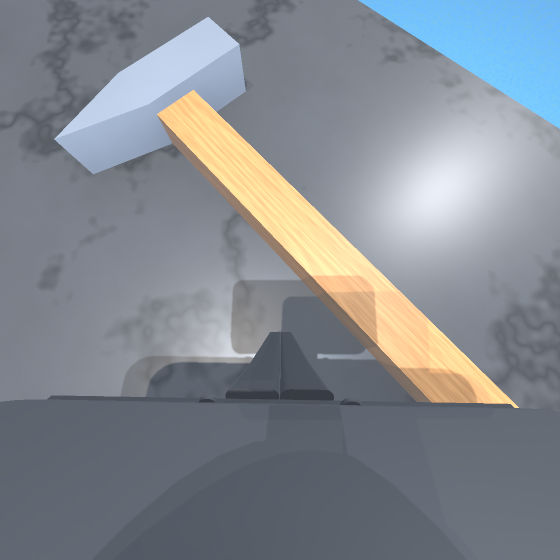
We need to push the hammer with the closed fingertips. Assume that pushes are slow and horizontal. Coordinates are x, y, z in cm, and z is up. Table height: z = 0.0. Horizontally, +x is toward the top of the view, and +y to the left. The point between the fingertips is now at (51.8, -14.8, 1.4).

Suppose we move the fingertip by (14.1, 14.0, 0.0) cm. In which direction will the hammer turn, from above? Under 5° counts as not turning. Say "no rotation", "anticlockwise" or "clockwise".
clockwise

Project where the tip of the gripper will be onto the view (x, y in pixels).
(29, 77)

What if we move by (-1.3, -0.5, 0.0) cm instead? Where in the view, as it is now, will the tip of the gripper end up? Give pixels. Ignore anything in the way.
(293, 366)

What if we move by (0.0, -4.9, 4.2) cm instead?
(462, 331)

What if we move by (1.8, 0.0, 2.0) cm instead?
(280, 284)

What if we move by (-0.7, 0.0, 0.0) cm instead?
(280, 351)
